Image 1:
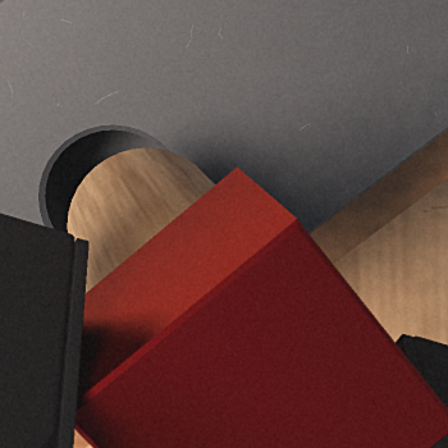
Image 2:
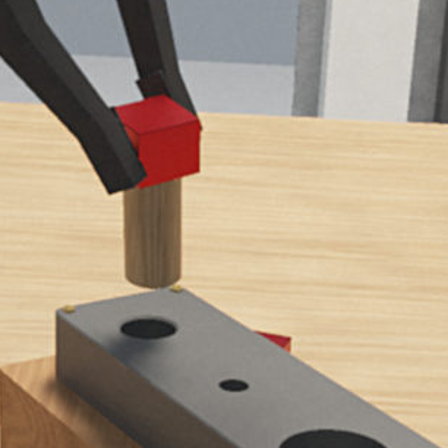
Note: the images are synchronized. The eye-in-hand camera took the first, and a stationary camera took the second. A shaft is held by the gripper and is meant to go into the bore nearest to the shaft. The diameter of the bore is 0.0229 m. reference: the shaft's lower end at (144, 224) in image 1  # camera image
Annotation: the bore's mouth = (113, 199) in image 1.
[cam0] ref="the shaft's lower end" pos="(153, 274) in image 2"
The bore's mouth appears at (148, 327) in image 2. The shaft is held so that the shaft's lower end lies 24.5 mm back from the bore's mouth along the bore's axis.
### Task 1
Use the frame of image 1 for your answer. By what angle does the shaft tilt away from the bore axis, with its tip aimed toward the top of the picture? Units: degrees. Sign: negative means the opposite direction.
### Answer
0
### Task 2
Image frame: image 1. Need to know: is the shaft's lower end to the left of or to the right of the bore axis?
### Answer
Right
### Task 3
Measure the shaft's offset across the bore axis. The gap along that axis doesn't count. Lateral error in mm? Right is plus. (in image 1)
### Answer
5 mm
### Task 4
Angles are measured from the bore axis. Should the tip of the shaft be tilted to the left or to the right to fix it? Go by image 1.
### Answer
The tip should be tilted to the right.
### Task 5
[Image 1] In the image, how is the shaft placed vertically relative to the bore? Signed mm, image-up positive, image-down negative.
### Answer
+2 mm
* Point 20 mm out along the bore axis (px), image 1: (108, 230)
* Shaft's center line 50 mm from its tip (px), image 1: (224, 352)
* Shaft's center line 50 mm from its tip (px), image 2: (152, 156)
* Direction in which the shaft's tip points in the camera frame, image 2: [-0.02, 0.81, 0.58]
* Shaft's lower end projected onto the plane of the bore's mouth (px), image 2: (151, 332)
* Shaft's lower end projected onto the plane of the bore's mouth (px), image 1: (145, 186)
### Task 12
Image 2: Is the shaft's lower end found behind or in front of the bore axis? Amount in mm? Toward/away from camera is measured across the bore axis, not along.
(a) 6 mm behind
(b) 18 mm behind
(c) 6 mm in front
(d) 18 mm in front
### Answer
c
